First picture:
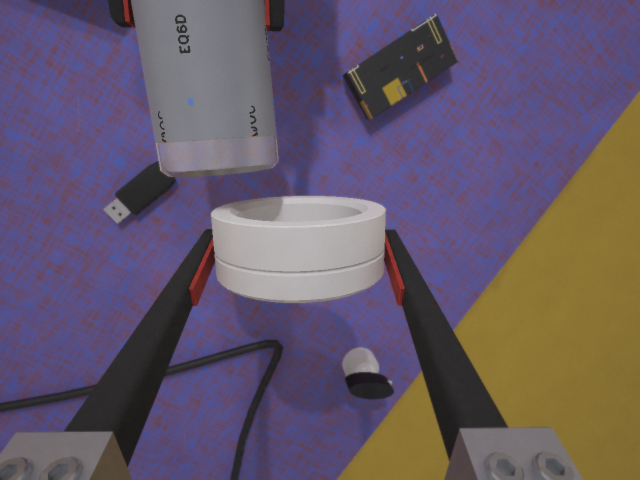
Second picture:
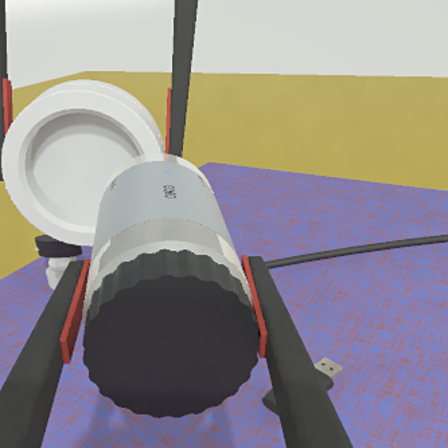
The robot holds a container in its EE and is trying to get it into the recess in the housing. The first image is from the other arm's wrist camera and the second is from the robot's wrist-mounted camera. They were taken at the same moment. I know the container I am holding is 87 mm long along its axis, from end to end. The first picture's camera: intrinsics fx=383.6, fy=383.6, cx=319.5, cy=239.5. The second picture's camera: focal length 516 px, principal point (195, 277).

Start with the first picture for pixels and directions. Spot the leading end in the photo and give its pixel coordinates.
(222, 170)
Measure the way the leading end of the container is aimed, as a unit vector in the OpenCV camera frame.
[0.06, 0.96, 0.26]
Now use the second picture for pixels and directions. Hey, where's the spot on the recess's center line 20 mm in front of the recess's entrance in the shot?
(76, 193)
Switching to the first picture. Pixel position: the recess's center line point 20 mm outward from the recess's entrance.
(297, 150)
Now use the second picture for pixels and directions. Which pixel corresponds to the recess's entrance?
(84, 174)
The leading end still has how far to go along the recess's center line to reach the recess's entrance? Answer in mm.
13.0 mm
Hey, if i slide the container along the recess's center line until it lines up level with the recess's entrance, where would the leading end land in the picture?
(158, 194)
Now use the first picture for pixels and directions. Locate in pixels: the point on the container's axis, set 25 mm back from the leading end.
(212, 98)
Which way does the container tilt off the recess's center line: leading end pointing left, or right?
right
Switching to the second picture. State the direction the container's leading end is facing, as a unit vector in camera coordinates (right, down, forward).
[-0.10, -0.49, 0.87]
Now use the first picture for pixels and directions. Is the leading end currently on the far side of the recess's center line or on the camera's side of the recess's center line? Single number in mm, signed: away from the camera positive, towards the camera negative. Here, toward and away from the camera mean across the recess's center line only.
10.8
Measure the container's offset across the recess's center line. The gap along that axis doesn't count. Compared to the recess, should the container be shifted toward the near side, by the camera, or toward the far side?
Toward the near side, 10.8 mm.
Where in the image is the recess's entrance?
(299, 207)
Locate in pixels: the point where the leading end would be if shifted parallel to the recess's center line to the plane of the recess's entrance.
(224, 205)
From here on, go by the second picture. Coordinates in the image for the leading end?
(157, 207)
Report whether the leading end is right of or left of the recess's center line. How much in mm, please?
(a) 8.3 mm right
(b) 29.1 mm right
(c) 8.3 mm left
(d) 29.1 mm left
b
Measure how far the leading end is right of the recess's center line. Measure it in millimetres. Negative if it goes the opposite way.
29.1
